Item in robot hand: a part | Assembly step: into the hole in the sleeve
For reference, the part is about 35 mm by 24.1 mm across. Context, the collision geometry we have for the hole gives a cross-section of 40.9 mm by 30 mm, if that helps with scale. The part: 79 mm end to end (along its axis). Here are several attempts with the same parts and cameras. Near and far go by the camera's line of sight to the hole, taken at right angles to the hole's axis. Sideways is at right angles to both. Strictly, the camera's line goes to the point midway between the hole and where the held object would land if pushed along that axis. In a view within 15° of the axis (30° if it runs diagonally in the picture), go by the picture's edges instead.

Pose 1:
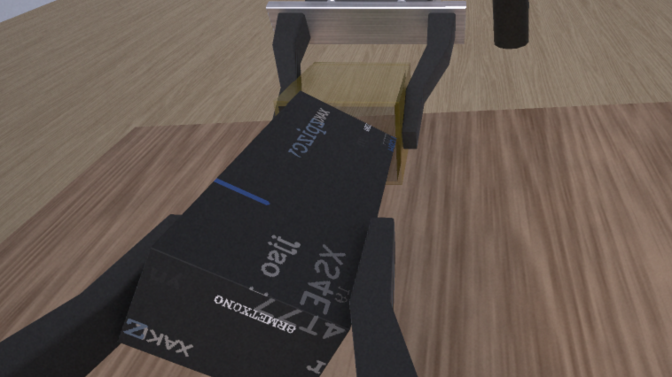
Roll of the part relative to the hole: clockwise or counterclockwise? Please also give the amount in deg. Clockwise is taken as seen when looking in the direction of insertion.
Clockwise, 29°

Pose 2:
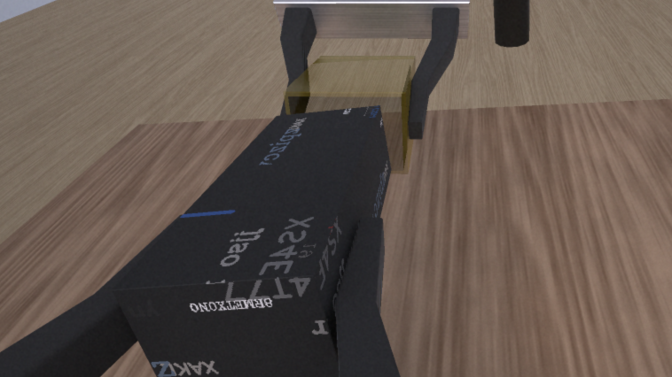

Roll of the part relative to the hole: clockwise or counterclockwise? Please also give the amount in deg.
Counterclockwise, 7°

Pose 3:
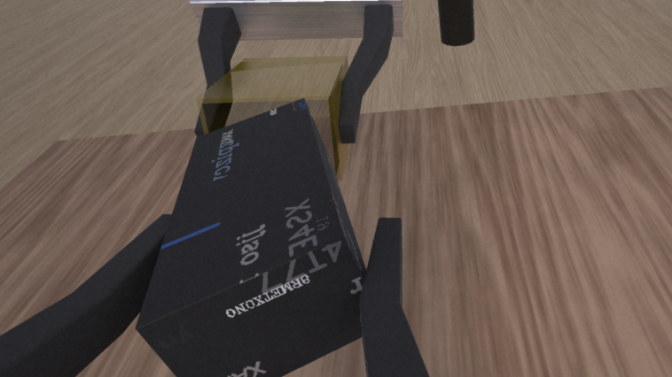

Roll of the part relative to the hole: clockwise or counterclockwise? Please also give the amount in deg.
Counterclockwise, 15°
